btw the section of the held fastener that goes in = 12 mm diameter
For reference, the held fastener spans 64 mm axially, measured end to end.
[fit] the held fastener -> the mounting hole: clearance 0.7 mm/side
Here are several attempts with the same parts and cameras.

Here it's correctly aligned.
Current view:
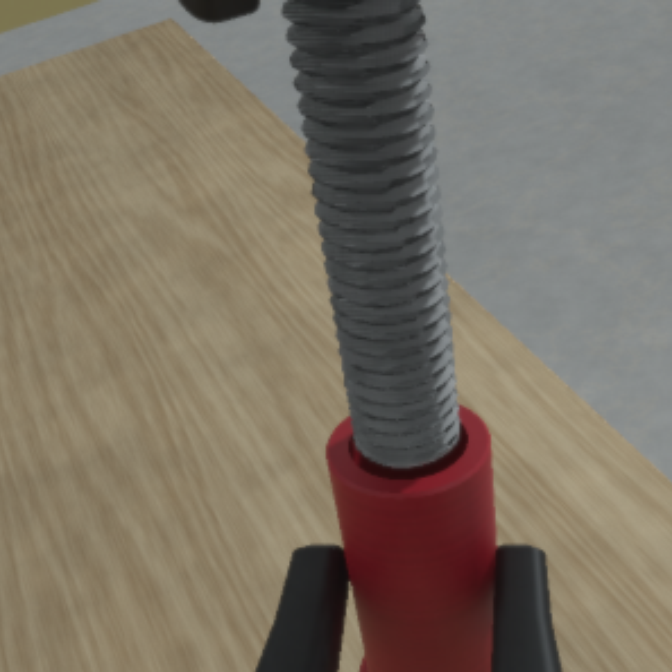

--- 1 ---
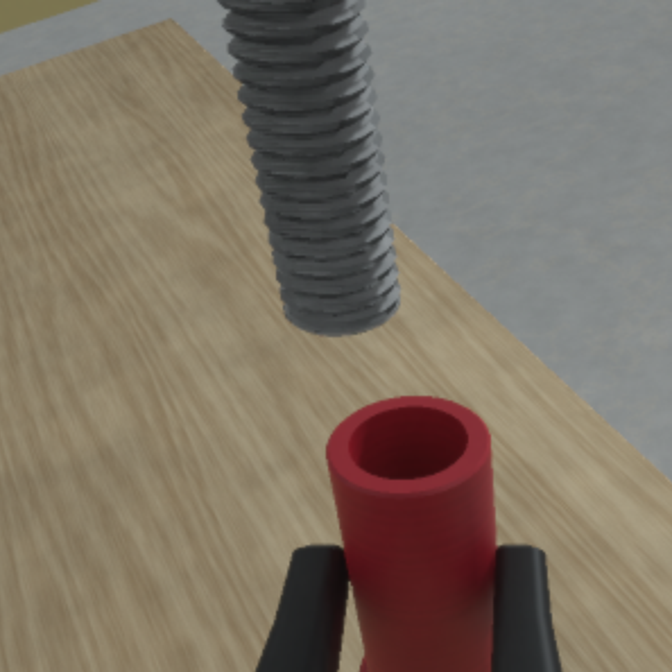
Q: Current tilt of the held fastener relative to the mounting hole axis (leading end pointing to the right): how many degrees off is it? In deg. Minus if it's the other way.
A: 0
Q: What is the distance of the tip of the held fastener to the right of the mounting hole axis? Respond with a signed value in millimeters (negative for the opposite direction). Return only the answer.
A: -5

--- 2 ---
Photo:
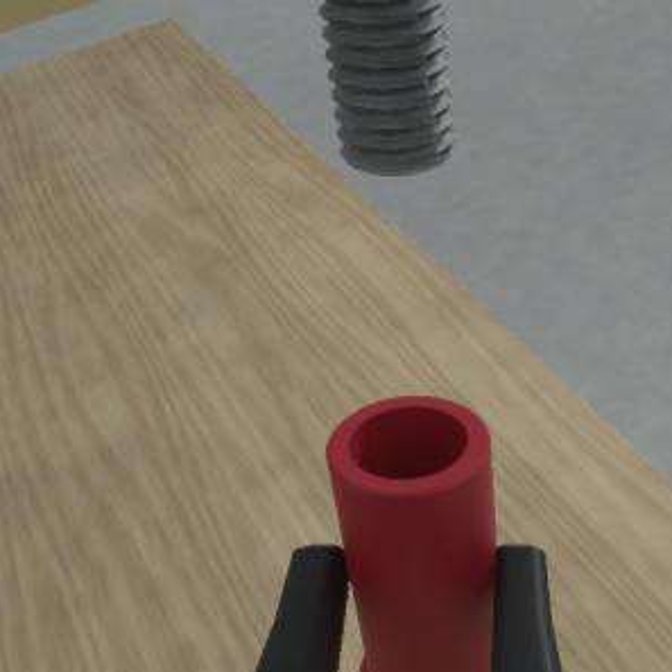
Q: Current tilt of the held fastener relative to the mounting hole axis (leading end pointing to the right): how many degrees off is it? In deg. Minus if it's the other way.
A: 0
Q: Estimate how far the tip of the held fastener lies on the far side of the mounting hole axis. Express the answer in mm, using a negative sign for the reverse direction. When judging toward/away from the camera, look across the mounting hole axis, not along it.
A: +13
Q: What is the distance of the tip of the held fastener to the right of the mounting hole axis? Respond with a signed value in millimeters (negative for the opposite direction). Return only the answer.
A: +3

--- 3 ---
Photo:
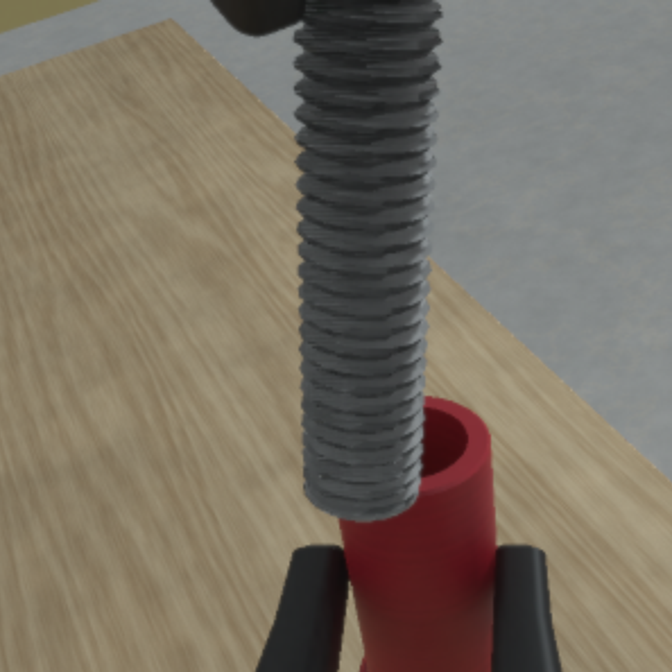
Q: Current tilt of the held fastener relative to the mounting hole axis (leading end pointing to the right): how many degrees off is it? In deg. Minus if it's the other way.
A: -8
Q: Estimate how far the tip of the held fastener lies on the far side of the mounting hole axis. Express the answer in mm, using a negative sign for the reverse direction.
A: -10
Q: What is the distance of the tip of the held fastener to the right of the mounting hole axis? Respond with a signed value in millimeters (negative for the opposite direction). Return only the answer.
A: -6

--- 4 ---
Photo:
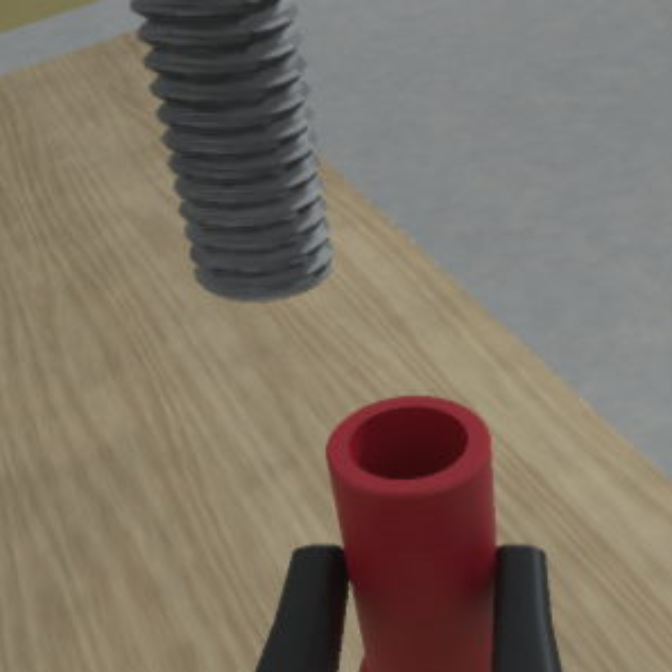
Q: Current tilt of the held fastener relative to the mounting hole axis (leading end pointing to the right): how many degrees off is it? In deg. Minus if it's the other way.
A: -1
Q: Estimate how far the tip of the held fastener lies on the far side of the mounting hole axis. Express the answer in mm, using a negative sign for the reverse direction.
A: -9
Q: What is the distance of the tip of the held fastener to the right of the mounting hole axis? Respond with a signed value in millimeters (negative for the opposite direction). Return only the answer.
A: -11

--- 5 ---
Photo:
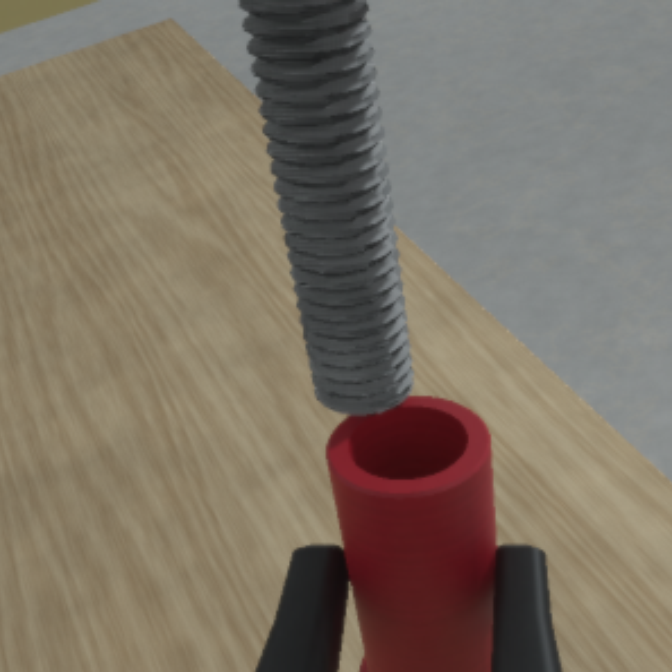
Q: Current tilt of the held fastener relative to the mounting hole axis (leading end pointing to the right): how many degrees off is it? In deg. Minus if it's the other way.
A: 0
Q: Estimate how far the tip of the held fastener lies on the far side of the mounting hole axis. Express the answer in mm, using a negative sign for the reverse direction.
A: +11
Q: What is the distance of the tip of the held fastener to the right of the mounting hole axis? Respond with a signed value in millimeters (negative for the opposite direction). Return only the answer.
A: -4

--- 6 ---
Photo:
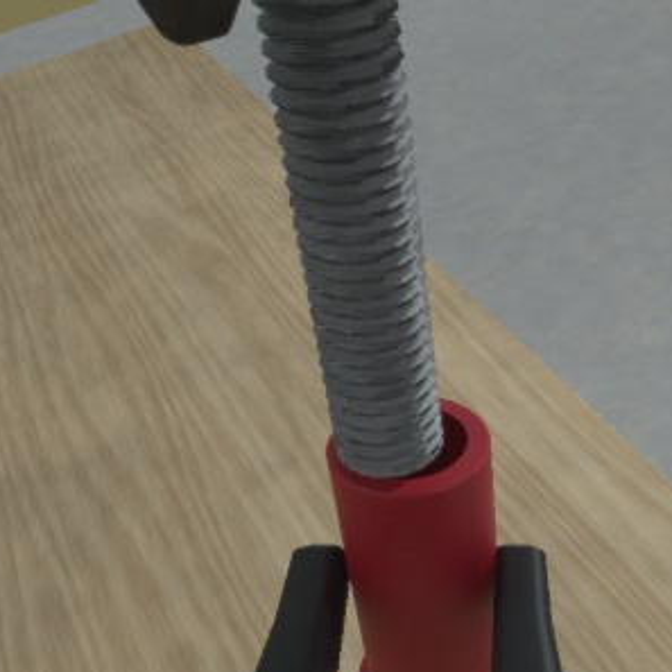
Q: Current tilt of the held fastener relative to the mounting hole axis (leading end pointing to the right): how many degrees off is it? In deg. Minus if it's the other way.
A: 0
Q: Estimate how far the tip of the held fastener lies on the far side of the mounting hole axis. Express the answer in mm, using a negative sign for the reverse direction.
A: -1
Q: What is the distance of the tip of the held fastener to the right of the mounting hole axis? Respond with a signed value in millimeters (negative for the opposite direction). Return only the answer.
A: -2

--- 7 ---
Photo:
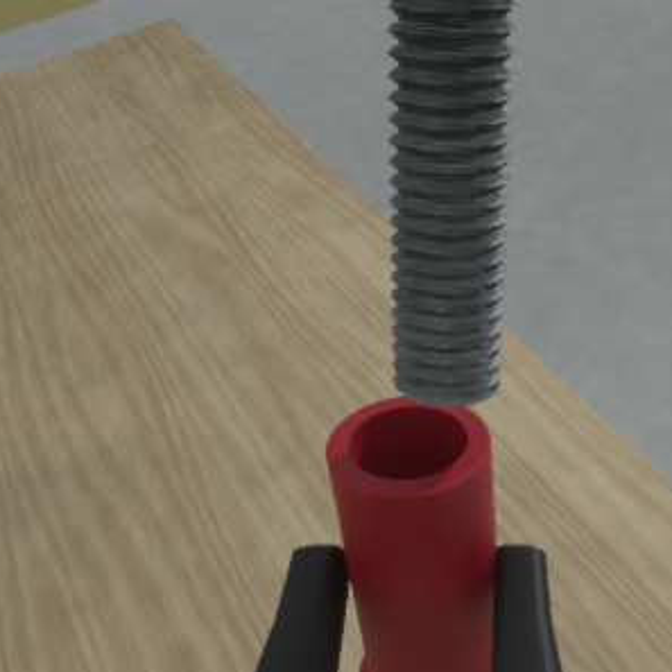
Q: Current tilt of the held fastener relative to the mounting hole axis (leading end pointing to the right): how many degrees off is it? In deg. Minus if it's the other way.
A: -6
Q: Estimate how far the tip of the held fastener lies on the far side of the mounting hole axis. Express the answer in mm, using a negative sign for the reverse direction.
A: +1
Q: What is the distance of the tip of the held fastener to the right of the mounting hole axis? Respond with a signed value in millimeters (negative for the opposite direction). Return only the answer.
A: +5
